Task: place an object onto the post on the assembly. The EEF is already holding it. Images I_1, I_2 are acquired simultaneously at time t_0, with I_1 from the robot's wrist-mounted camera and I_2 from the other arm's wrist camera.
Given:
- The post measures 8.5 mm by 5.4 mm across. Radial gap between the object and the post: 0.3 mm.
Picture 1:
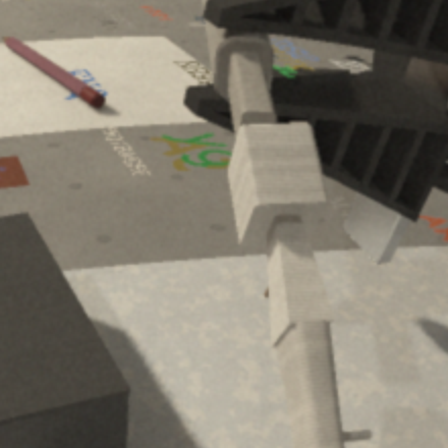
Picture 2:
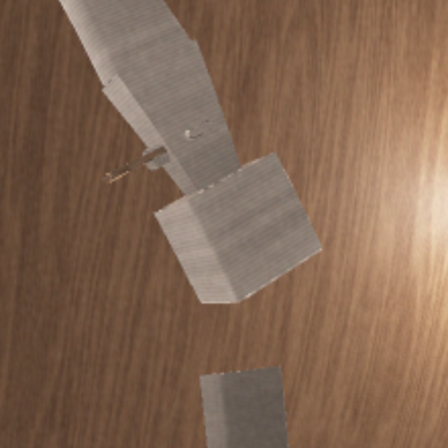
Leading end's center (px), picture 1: [267, 148]
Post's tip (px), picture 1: [256, 134]
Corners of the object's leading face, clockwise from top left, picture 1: [239, 123], [311, 122], [291, 169], [226, 172]
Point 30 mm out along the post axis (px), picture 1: [279, 264]
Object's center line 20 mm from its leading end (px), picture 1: [292, 278]
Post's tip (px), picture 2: [240, 370]
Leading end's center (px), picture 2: [261, 277]
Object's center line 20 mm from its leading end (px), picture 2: [181, 122]
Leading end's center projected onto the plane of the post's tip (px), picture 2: [273, 366]
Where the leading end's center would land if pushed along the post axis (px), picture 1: [259, 111]

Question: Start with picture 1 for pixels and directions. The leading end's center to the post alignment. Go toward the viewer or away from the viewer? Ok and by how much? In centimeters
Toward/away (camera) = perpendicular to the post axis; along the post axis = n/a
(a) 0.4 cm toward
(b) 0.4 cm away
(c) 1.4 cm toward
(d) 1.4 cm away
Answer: b

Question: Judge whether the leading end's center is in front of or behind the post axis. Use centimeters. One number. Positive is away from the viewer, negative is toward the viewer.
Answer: -0.4

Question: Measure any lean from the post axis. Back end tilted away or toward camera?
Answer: away

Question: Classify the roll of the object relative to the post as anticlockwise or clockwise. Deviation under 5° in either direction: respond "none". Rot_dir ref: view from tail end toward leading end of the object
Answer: none
